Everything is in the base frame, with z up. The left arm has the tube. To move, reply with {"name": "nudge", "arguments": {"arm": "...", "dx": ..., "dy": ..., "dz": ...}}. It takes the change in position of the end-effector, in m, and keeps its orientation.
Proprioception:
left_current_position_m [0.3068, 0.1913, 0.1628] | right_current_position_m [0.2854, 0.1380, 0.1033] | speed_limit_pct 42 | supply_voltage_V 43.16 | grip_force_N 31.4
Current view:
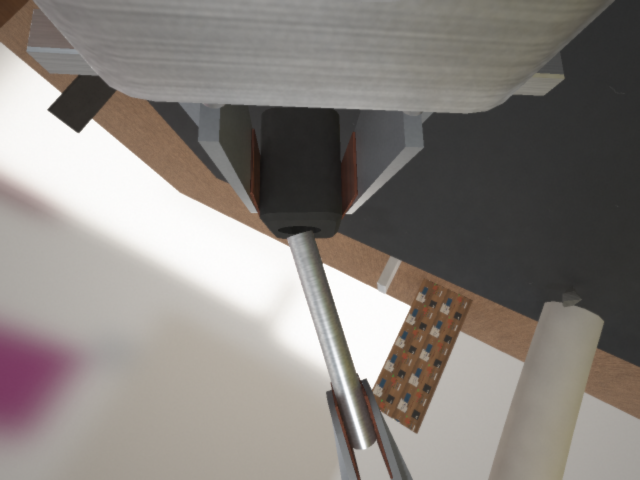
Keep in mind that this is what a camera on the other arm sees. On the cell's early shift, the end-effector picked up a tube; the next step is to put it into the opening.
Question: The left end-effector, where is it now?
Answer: [0.3068, 0.1913, 0.1628]

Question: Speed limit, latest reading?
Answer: 42%
